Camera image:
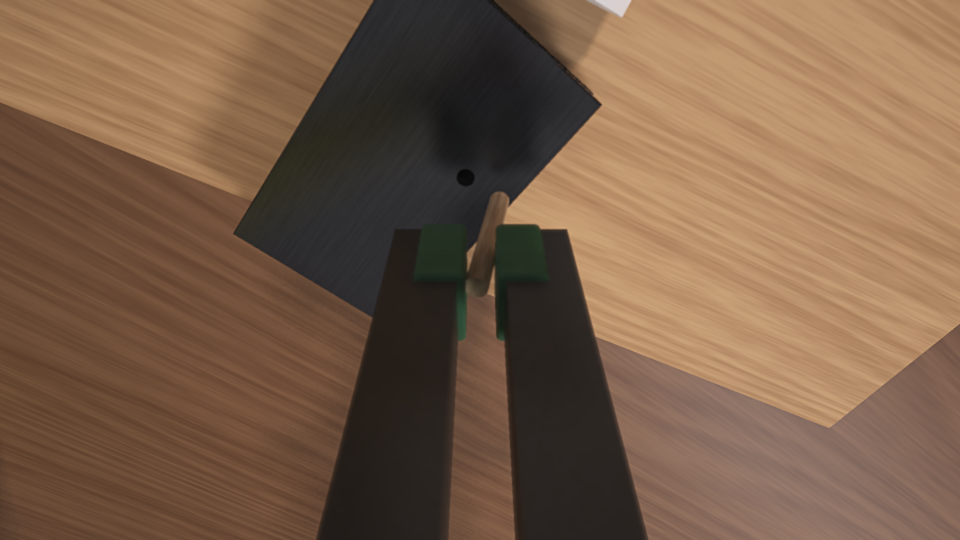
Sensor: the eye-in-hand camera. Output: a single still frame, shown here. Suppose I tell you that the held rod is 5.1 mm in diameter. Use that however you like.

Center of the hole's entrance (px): (465, 177)
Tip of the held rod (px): (499, 200)
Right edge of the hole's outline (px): (474, 178)
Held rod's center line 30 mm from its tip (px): (482, 263)
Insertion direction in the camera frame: [0.02, -0.53, 0.85]
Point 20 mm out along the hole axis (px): (462, 206)
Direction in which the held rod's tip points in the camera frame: [0.16, -0.57, 0.80]
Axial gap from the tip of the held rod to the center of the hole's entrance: 13.1 mm
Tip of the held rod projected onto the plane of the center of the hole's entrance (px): (499, 181)
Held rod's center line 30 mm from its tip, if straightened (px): (501, 257)
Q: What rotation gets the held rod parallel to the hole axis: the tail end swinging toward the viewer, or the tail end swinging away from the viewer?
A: Toward
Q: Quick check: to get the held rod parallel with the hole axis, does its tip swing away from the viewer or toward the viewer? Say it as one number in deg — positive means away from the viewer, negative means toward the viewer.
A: 4
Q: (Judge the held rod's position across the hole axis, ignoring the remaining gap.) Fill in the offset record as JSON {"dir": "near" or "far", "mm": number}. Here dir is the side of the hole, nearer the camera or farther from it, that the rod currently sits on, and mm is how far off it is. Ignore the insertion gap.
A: {"dir": "far", "mm": 0.8}
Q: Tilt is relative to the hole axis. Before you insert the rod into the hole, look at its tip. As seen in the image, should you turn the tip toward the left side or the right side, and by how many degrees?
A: The left side, 8 degrees
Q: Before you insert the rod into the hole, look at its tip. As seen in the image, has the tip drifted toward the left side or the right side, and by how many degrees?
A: The right side, 8 degrees
